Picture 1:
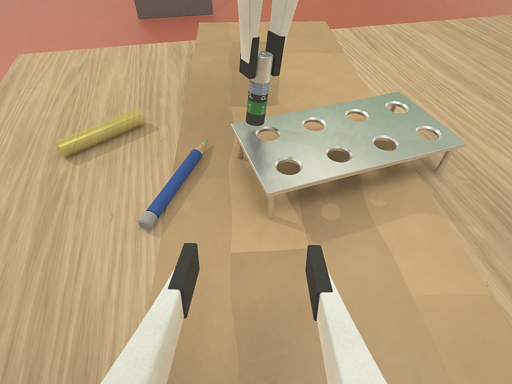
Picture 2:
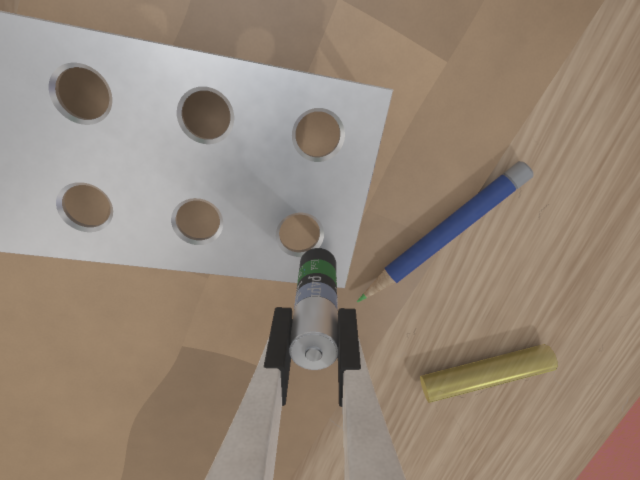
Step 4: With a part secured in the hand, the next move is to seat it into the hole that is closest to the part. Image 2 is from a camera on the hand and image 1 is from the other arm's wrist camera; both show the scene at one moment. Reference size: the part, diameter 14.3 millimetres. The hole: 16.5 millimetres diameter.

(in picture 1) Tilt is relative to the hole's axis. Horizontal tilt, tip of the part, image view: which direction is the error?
Left
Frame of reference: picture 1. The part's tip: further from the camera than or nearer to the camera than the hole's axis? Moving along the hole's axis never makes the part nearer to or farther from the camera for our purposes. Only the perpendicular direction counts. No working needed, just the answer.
Further
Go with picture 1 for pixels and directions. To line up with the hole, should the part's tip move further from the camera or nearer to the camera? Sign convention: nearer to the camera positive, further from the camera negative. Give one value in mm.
+4.5
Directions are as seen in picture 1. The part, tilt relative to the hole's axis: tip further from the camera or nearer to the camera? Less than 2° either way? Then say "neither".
Nearer
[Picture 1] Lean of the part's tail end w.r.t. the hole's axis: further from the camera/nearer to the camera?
Further
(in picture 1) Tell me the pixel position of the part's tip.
(254, 121)
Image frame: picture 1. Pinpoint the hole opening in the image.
(268, 133)
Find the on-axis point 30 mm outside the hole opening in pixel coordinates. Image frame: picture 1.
(269, 98)
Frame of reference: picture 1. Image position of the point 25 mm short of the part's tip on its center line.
(258, 90)
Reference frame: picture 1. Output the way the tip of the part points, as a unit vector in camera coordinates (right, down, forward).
[-0.11, 0.76, 0.64]
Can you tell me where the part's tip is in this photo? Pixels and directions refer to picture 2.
(318, 263)
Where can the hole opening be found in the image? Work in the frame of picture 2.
(300, 235)
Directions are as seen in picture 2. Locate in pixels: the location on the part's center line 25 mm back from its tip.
(316, 300)
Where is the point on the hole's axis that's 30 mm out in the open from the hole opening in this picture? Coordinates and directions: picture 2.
(306, 271)
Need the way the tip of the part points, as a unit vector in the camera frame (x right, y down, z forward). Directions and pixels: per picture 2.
[0.02, -0.46, 0.89]
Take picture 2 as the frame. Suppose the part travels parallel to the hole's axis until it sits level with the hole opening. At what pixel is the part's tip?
(316, 255)
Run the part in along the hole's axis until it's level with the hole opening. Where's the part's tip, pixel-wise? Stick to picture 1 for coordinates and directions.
(254, 129)
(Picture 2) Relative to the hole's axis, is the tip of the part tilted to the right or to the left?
Right
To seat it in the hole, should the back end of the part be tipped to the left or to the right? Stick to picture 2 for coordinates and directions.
right
